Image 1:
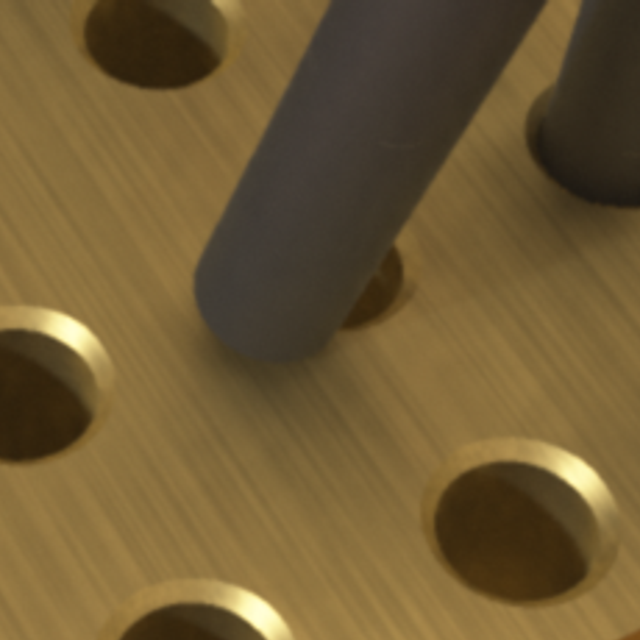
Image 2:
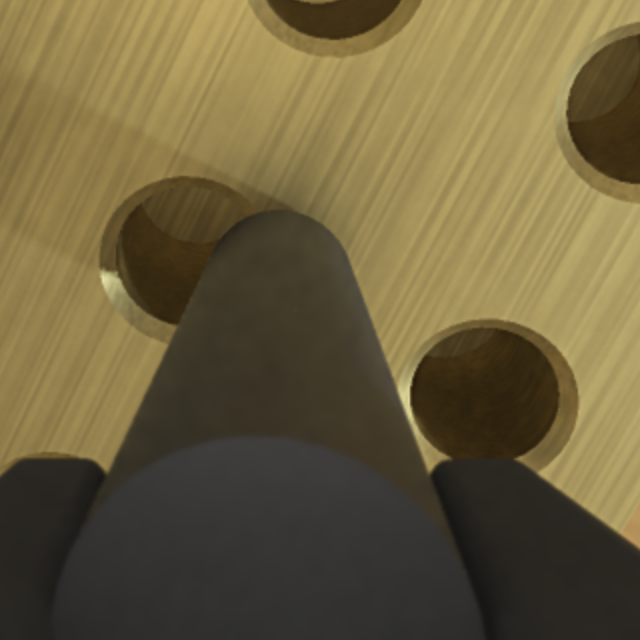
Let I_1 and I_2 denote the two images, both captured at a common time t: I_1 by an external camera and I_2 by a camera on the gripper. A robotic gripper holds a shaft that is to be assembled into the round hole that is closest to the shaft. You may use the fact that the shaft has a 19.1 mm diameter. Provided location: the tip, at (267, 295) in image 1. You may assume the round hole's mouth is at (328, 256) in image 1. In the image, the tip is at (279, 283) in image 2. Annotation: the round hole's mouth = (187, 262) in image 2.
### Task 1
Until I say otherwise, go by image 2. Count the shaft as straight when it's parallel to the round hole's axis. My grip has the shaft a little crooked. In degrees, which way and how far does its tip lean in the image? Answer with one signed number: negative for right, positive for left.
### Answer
-2°
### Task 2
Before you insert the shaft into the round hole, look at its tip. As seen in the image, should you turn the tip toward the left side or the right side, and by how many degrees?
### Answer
The left side, 2 degrees
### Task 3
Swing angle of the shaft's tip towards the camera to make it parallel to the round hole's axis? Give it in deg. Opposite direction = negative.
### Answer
12
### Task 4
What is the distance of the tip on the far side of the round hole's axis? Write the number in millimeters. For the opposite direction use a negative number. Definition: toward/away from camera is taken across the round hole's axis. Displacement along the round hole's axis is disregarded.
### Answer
1.1
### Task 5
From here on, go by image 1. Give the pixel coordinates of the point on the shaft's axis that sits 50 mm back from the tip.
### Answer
(413, 41)
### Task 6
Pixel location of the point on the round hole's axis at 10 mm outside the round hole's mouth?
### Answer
(339, 204)
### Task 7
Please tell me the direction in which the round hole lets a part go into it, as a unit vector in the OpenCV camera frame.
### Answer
[-0.04, 0.49, 0.87]
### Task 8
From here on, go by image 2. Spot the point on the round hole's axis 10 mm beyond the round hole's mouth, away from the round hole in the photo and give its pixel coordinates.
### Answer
(183, 289)
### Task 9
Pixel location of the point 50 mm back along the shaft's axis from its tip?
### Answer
(275, 368)
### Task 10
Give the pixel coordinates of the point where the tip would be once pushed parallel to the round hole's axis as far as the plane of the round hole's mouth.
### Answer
(278, 274)
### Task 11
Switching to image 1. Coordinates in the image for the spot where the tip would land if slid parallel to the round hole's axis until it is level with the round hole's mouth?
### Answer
(264, 311)
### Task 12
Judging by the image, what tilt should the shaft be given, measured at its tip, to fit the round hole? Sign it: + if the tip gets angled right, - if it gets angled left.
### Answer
12°
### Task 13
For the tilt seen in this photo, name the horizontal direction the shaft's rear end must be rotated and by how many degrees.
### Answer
Left, 12°
